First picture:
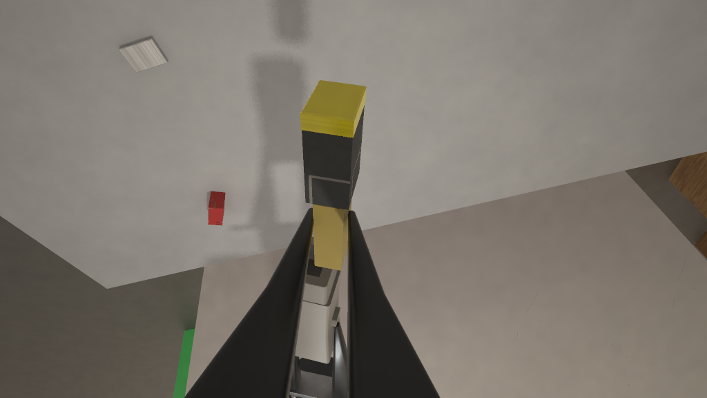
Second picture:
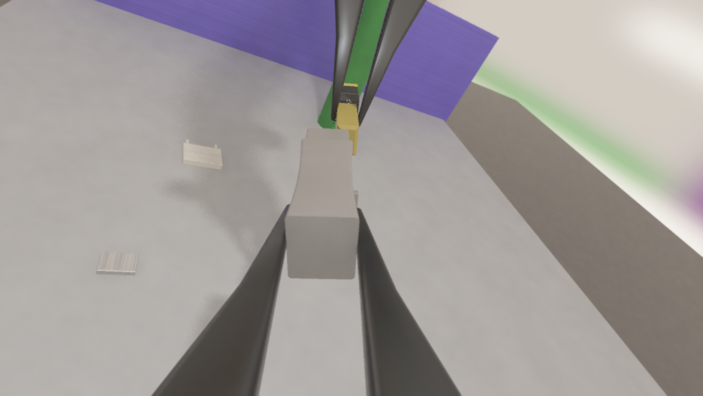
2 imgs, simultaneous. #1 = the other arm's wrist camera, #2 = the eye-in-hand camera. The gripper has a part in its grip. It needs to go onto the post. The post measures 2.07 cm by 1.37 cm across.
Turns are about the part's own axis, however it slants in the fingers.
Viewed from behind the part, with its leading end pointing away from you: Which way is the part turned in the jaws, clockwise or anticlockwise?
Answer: anticlockwise

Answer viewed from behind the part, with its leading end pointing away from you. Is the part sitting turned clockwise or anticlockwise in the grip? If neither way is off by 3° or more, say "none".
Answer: none

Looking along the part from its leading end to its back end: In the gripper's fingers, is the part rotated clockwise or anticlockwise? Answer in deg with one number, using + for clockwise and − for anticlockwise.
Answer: 1.9
